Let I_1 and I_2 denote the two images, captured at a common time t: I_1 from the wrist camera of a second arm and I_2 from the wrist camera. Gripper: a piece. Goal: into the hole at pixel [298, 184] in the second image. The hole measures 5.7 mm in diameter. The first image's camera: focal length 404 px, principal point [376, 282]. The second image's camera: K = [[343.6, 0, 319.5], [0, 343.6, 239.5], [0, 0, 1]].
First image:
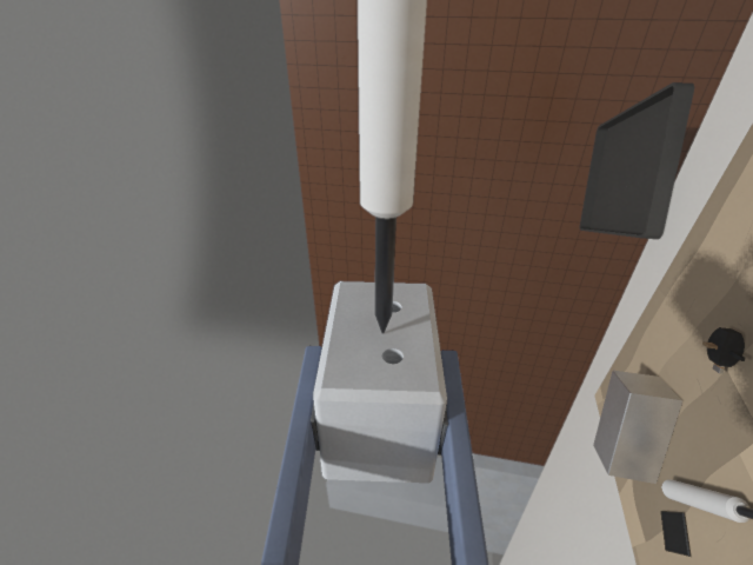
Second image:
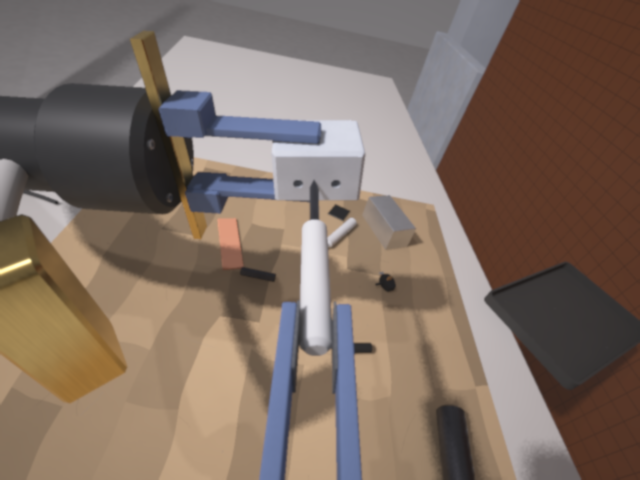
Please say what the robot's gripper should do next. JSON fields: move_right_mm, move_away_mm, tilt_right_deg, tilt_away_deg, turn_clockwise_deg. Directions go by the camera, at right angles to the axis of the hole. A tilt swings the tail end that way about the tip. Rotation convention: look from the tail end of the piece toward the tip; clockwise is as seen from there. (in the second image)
{"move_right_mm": -8.8, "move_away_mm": 2.6, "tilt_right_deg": 1, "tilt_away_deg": 0, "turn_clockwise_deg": 0}
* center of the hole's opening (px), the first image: [392, 356]
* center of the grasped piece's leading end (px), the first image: [382, 333]
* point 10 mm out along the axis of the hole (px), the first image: [394, 327]
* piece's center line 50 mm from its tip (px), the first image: [387, 155]
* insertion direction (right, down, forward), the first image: [-0.01, 0.82, 0.57]
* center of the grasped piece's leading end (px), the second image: [314, 180]
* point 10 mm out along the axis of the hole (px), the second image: [297, 195]
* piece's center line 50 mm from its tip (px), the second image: [314, 245]
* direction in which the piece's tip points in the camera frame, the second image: [-0.02, -0.70, 0.71]
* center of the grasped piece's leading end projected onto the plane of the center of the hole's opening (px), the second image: [314, 179]
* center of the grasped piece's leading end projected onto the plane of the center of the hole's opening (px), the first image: [382, 333]
